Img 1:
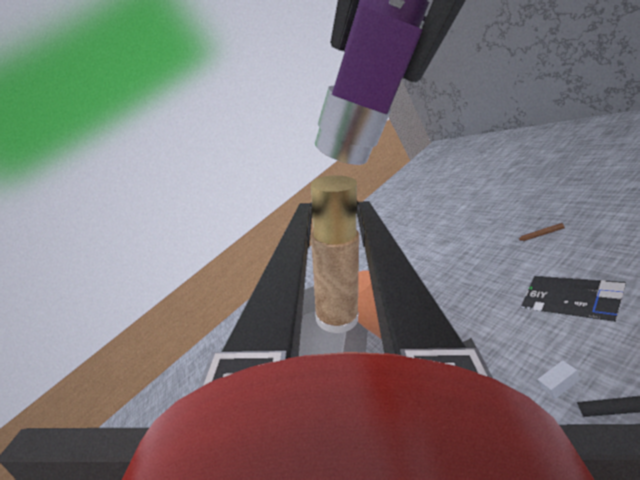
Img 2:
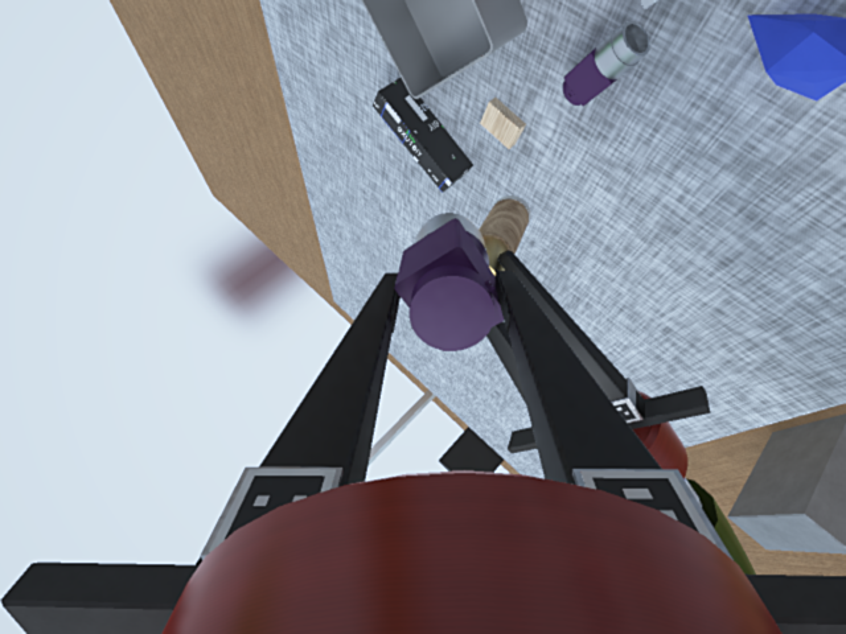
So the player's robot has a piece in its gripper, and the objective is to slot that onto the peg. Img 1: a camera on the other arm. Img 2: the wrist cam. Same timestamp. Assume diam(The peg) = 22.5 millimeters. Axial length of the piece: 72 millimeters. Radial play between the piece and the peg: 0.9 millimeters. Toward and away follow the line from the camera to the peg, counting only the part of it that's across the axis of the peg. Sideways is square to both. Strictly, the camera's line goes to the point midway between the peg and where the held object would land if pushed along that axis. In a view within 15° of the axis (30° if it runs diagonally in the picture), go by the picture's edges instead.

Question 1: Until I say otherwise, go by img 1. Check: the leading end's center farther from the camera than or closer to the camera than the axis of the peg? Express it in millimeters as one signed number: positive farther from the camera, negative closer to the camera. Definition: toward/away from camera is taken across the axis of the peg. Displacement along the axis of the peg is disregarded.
+25
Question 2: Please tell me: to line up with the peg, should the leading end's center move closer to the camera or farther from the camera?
closer
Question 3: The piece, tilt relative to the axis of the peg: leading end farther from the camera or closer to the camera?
farther
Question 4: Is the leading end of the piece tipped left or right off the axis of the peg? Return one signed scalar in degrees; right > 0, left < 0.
-19.7
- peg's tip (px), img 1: (333, 182)
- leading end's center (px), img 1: (341, 151)
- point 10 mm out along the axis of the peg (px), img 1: (333, 162)
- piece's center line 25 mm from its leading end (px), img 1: (357, 105)
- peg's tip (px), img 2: (476, 280)
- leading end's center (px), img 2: (448, 243)
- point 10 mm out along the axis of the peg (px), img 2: (471, 290)
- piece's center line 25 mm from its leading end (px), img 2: (449, 263)
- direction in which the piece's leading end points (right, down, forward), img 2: [0.04, -0.47, 0.88]
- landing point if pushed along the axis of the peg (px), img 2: (453, 236)
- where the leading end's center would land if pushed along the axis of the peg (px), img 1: (341, 166)
